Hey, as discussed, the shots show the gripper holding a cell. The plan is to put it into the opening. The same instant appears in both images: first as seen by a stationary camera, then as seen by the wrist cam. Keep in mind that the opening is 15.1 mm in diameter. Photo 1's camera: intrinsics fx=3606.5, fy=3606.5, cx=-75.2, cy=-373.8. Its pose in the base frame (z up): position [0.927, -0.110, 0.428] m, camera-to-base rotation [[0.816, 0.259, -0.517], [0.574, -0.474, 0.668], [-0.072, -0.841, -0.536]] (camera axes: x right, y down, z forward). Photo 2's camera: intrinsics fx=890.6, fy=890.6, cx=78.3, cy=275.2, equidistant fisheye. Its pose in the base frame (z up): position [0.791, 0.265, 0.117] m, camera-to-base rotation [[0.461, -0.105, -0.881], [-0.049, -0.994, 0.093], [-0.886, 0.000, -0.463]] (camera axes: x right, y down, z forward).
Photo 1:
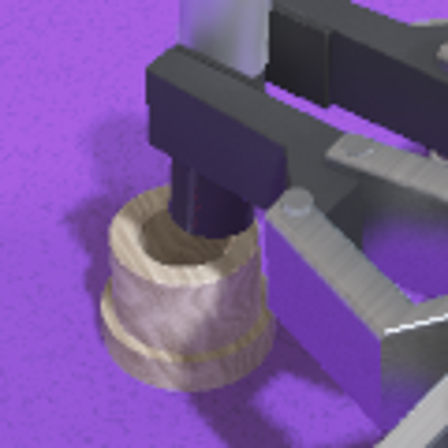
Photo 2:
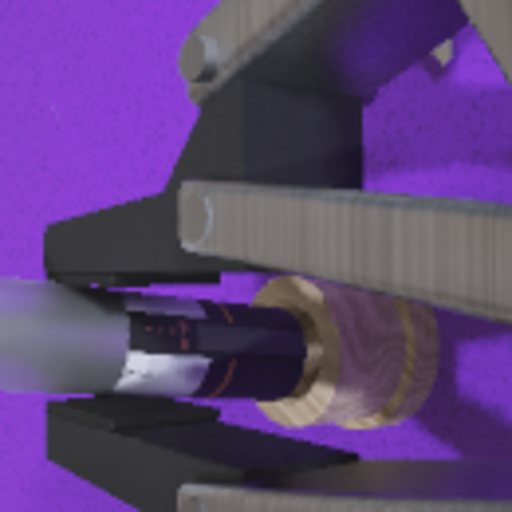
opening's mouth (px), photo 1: [184, 232]
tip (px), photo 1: [212, 213]
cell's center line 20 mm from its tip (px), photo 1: [218, 113]
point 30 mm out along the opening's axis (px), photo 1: [178, 91]
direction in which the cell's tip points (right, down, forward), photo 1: [-0.01, 0.88, 0.48]
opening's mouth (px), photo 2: [286, 351]
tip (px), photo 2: [276, 354]
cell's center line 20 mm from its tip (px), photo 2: [169, 346]
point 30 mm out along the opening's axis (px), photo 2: [127, 361]
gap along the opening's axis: 7 mm
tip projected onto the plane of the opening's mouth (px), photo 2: [310, 352]
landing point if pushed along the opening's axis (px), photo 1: [213, 245]

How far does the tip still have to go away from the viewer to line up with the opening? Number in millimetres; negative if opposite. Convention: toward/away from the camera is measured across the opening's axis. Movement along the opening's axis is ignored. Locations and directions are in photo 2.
+6

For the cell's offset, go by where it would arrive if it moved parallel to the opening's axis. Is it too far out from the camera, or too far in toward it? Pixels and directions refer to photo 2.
Too far in toward the camera, 6 mm.

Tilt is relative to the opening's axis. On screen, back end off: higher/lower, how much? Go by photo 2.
Higher, 6°

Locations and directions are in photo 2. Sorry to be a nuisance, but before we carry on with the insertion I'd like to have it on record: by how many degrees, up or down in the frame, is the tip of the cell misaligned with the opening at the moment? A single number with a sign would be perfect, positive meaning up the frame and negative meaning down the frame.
-6°

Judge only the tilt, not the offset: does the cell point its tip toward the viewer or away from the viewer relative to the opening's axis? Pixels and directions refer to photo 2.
away

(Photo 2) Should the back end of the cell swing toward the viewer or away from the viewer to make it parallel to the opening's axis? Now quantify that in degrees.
2° away
